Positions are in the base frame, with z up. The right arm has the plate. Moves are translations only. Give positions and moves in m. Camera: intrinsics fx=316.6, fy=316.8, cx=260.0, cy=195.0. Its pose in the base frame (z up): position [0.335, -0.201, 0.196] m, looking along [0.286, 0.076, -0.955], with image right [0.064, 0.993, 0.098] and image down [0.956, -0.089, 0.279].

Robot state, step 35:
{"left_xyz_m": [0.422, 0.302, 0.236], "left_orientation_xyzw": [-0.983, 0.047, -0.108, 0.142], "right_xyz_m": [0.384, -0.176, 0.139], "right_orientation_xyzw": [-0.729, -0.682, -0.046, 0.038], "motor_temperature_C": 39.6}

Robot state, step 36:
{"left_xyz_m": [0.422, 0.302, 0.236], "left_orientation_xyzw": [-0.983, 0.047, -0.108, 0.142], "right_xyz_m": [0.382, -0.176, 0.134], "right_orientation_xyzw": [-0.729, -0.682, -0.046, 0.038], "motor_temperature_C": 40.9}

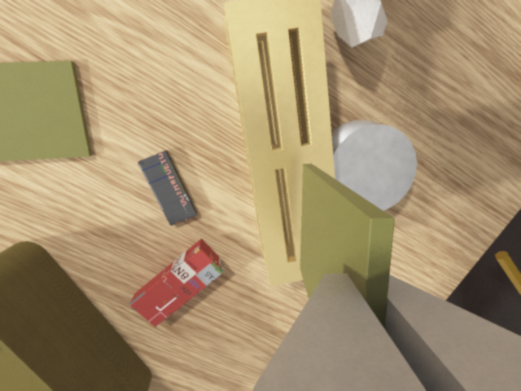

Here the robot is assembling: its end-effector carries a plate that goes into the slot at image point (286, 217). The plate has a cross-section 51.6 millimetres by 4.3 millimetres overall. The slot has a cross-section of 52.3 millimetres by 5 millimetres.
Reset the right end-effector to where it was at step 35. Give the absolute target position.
[0.384, -0.176, 0.139]
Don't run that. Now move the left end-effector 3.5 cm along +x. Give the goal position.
[0.457, 0.302, 0.236]
